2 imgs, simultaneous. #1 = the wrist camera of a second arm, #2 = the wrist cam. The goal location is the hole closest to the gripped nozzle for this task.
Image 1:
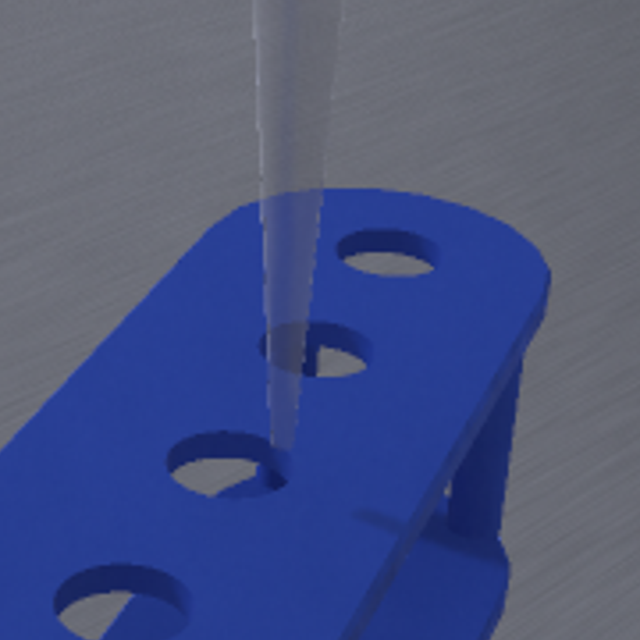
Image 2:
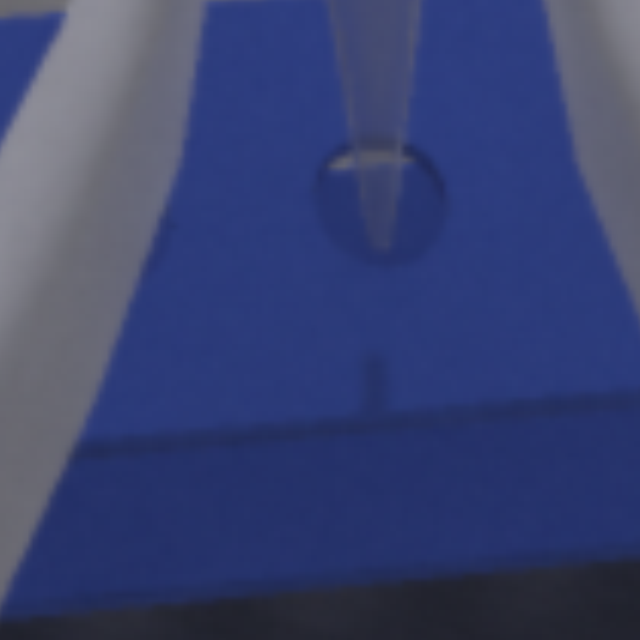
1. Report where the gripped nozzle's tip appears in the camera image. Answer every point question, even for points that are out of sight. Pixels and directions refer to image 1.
(282,443)
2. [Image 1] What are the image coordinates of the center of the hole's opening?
(230,464)
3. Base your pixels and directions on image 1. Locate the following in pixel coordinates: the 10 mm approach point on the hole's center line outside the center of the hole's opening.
(237,340)
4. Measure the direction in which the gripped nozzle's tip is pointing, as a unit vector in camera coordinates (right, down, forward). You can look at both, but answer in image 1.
[0.03, 0.84, 0.54]
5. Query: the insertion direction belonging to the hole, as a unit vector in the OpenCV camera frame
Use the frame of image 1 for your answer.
[-0.01, 0.87, 0.48]
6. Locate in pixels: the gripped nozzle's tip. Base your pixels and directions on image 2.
(380,239)
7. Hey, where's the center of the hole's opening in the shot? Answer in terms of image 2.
(380,199)
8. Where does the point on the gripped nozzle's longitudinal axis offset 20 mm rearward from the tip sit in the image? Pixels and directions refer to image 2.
(376,98)
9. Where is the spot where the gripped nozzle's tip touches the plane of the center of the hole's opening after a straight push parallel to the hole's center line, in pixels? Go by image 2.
(376,260)
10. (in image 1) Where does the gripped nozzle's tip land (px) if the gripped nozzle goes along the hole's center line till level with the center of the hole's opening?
(279,483)
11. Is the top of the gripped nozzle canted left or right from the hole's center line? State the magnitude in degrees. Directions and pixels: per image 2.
4.2 degrees left
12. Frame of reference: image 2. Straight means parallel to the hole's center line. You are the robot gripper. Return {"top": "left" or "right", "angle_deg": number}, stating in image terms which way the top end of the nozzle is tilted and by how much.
{"top": "left", "angle_deg": 4.2}
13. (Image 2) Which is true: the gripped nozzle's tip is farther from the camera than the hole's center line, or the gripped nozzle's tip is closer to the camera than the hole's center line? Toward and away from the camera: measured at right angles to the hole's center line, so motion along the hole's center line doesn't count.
closer
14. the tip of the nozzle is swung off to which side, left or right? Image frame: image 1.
right
